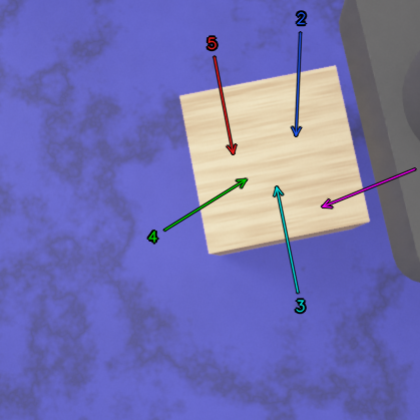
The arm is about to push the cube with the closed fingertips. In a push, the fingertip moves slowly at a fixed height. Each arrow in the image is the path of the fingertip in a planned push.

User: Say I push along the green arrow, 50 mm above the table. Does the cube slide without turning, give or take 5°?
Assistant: Yes.
